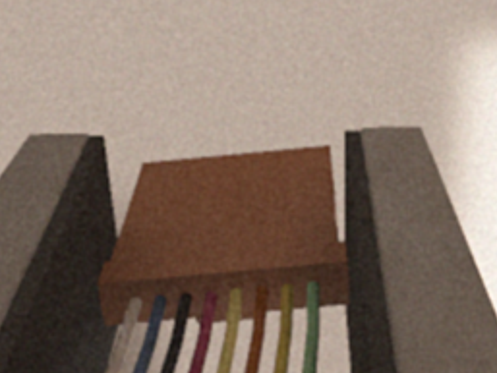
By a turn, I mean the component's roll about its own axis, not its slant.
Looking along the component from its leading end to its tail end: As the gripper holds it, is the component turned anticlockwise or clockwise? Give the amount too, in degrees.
Clockwise, 5°
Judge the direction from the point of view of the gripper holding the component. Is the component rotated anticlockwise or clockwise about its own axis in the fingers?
Anticlockwise
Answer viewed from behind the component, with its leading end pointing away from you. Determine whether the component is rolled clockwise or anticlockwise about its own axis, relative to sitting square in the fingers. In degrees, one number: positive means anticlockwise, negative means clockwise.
5
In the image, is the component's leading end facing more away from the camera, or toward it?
Away
